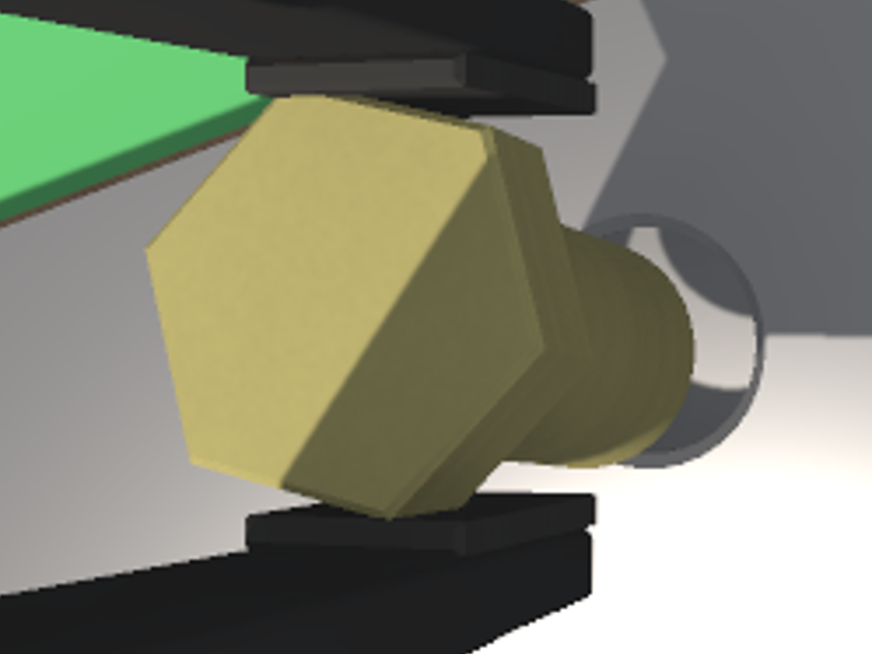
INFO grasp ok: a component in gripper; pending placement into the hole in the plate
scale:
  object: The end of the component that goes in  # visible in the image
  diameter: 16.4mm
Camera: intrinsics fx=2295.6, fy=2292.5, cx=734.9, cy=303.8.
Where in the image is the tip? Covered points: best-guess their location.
(595, 356)

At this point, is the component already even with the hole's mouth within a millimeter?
No

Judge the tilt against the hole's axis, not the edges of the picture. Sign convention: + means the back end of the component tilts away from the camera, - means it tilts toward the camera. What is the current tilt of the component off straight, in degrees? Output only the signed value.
-3

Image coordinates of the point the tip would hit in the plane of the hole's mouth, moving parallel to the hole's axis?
(630, 346)

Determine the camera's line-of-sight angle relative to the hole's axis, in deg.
22

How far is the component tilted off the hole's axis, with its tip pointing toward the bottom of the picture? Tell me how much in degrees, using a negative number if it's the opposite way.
11

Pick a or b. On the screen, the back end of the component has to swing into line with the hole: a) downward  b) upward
a

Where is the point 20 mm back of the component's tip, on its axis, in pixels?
(479, 329)

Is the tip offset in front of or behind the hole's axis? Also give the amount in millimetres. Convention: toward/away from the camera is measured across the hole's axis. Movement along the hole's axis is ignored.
1 mm behind

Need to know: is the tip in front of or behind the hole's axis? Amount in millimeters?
1 mm behind

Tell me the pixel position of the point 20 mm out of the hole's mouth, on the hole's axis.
(535, 372)

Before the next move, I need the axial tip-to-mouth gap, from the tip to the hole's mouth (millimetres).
7

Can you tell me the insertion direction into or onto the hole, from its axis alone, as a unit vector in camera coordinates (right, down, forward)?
[0.32, -0.09, 0.94]

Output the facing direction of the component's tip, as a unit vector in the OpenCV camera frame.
[0.31, 0.11, 0.94]
